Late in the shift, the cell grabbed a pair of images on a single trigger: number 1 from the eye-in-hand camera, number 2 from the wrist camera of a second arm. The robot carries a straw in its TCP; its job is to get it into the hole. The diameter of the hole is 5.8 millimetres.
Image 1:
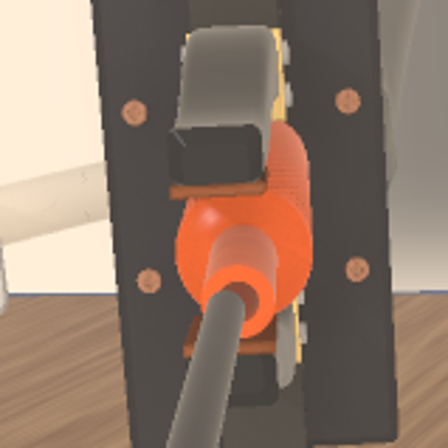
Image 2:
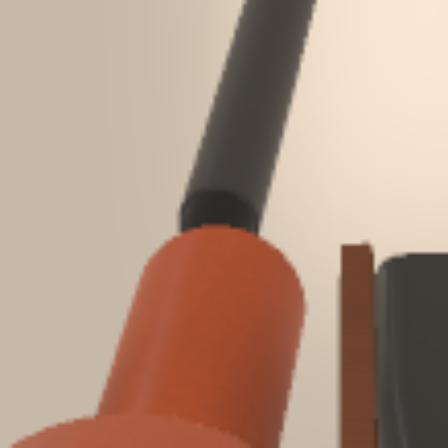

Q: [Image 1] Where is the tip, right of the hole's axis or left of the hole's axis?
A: left
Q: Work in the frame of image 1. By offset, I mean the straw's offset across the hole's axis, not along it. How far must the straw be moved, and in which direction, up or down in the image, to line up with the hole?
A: 1.0 mm down
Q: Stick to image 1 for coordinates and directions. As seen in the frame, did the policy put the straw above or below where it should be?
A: Above
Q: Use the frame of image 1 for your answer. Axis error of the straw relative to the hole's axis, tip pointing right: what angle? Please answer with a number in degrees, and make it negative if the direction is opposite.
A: 1
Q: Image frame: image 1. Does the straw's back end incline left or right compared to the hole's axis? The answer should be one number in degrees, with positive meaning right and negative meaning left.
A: -1
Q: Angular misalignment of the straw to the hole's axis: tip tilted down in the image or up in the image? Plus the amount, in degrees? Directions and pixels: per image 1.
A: up, 1°
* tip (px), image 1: x=225, y=309
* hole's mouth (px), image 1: x=238, y=302
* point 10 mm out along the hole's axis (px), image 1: x=236, y=318
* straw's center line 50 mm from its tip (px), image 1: x=200, y=414
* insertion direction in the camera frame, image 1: [-0.05, -0.35, 0.93]
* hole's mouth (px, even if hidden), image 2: x=221, y=304
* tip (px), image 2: x=219, y=223
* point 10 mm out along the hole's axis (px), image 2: x=238, y=236
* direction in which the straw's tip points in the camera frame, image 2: [-0.03, 0.49, -0.87]
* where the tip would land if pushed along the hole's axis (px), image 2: x=202, y=284
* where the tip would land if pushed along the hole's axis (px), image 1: x=228, y=295
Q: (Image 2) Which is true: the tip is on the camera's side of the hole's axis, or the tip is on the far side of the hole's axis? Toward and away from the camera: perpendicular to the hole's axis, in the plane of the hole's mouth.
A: camera's side
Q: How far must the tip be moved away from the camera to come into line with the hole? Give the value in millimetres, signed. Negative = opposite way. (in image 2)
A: 0.9
